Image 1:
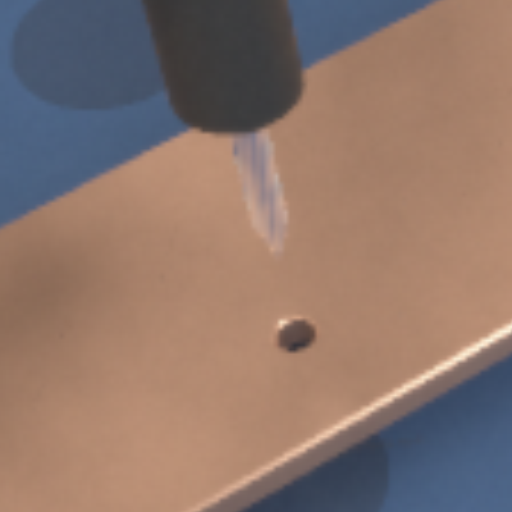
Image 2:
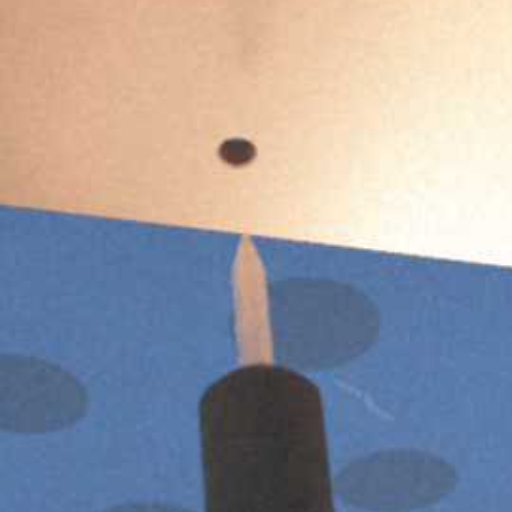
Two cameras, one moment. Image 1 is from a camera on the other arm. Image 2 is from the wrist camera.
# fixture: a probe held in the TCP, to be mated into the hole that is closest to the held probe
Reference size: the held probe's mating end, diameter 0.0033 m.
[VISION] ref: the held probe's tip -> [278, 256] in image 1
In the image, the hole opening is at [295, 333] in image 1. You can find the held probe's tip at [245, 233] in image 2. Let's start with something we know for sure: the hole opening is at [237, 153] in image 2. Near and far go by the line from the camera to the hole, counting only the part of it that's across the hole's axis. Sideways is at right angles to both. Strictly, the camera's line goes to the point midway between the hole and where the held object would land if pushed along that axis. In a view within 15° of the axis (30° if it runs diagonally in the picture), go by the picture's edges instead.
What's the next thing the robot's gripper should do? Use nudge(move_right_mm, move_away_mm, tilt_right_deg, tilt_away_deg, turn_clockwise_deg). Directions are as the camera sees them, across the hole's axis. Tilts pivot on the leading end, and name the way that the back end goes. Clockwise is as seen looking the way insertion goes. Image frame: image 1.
nudge(-0.7, -0.4, -3, -3, 0)
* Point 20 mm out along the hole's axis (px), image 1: [250, 193]
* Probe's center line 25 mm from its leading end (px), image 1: [228, 52]
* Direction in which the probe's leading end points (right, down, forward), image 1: [-0.01, 0.67, 0.74]
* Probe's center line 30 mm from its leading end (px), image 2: [267, 489]
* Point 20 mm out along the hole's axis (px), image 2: [236, 310]
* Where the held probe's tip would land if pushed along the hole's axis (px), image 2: [244, 153]
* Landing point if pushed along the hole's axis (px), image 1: [301, 328]

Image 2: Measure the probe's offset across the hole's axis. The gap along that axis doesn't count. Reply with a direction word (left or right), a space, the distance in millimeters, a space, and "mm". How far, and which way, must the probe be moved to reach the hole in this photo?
left 0.8 mm

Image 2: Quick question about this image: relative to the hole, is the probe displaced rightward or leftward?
It's displaced rightward.
